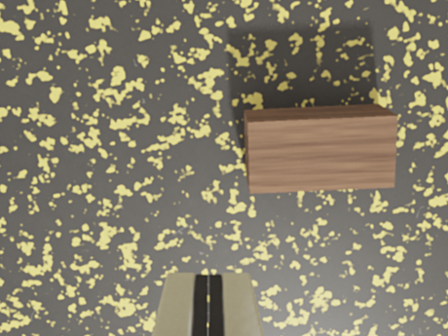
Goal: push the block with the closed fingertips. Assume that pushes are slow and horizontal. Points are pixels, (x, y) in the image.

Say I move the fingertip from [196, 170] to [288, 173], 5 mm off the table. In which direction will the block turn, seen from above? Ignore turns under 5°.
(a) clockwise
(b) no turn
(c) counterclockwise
c
